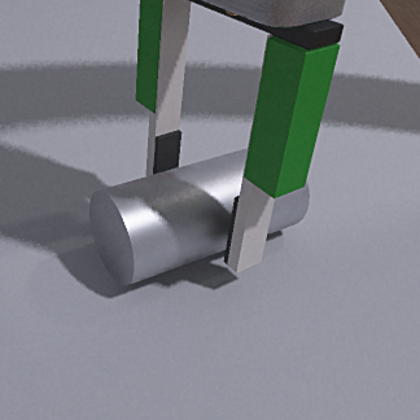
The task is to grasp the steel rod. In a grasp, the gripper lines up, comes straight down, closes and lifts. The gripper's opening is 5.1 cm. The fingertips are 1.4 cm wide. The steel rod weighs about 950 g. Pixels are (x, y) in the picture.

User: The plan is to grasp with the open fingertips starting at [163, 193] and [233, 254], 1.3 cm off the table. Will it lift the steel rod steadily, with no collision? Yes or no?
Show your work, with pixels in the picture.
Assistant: Way in: clear.
The fingers overlap it by 2.9 cm from their tips.
Width at the pads: 4.1 cm
Once gripped, the pads press on it head-on.
Weight: about 950 g
Center of mass: [199, 209], 0.1 cm horizontally from the middle of where it's gripped
The pads can hold that.
Answer: Yes
